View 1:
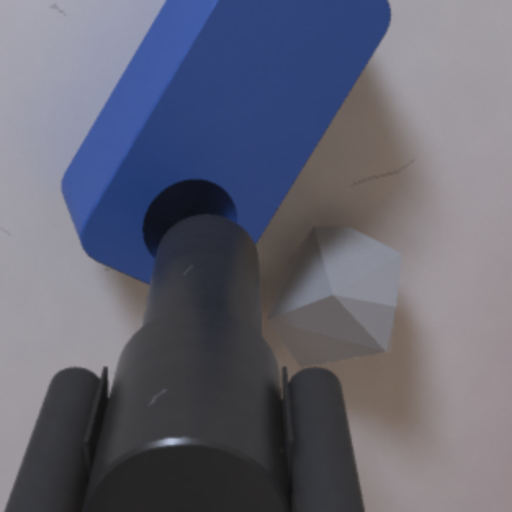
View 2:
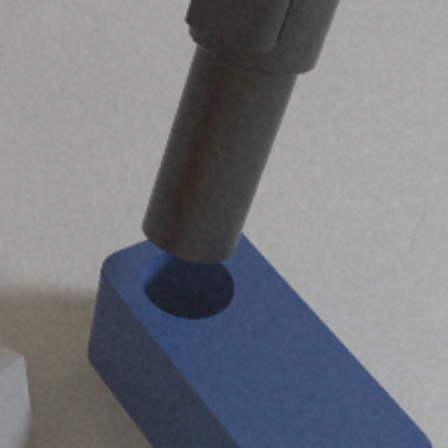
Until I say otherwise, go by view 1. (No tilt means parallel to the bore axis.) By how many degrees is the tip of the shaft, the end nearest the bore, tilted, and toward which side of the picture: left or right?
18° to the right
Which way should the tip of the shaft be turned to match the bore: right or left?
Left
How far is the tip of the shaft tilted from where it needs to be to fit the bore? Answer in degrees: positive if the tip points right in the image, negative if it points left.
+18°
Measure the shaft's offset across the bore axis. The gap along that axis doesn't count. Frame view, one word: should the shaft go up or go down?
up
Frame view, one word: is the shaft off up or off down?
down
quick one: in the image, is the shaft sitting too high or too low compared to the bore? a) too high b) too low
b
